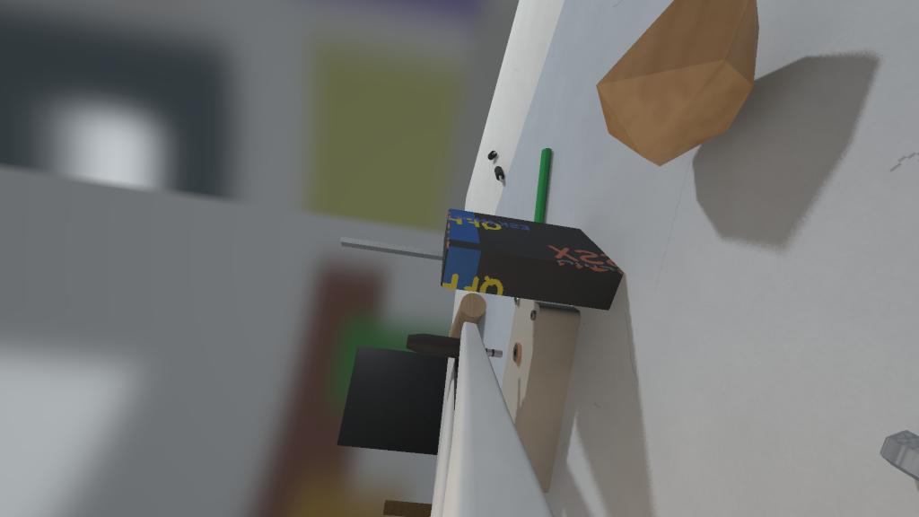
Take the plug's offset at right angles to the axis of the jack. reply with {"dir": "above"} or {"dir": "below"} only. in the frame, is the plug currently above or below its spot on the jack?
{"dir": "below"}
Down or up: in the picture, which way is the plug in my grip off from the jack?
down
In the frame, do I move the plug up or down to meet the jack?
up
